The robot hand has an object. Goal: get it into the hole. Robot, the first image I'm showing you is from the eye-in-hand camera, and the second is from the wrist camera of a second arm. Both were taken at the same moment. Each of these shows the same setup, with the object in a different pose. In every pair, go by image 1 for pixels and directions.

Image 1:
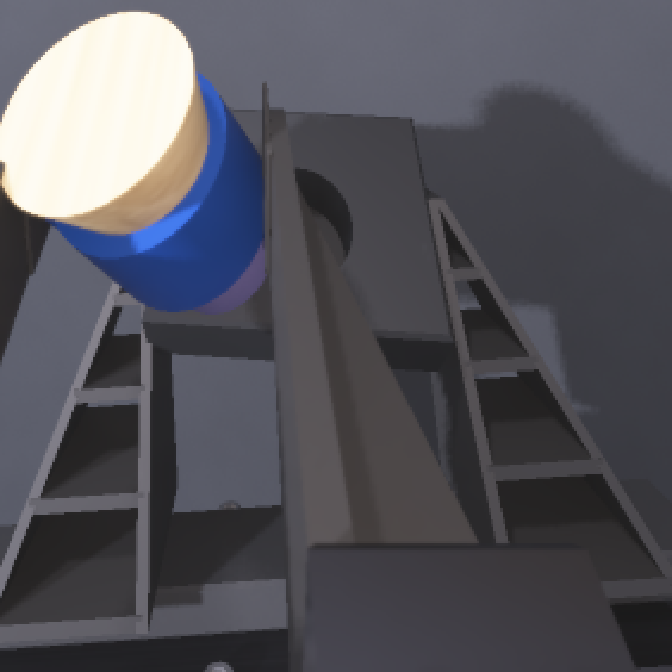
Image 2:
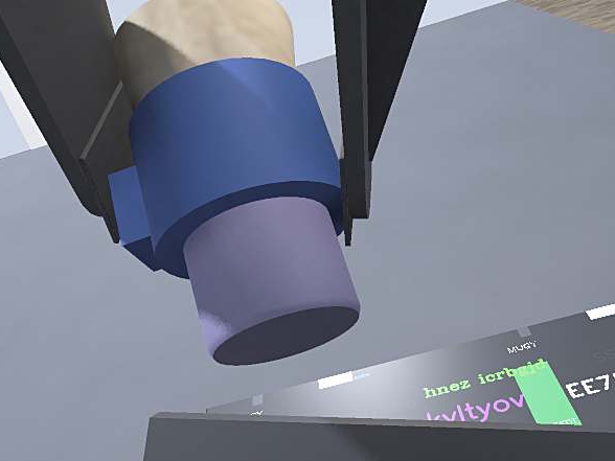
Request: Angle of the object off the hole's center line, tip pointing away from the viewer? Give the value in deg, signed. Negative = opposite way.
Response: 3
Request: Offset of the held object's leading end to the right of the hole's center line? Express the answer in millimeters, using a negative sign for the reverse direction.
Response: -13.5
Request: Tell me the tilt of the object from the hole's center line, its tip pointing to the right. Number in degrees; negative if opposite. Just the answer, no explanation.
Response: 20
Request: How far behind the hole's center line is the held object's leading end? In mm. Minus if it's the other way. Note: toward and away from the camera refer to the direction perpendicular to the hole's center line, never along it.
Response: -9.6
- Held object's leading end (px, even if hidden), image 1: [221, 245]
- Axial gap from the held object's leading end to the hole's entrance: 10.7 mm

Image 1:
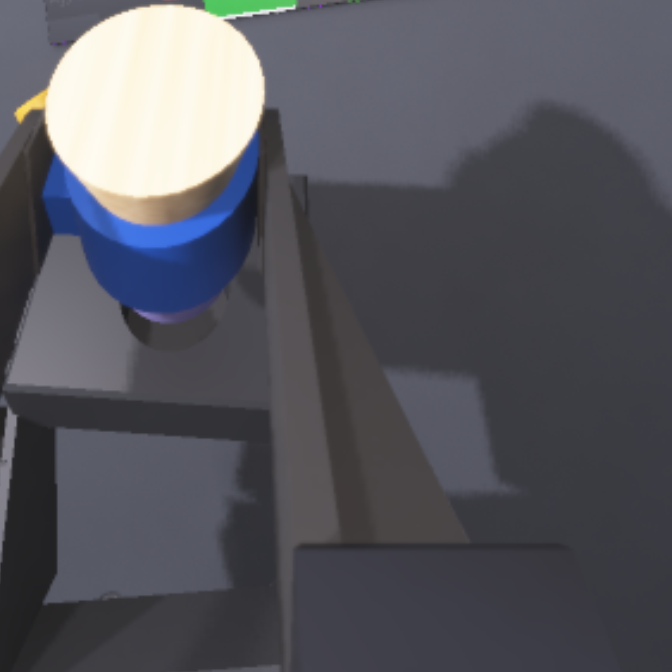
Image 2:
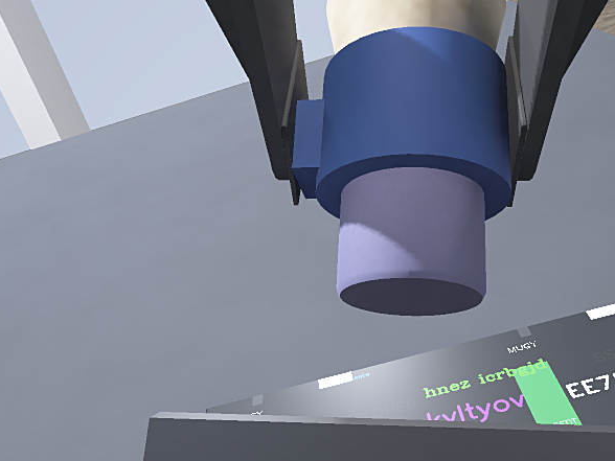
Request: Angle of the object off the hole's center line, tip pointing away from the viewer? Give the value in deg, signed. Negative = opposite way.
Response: 2
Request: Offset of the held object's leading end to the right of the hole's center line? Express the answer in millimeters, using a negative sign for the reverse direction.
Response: 0.5
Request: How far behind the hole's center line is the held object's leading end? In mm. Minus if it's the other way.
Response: -3.5
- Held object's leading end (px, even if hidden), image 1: [174, 255]
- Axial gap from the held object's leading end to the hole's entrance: 17.8 mm
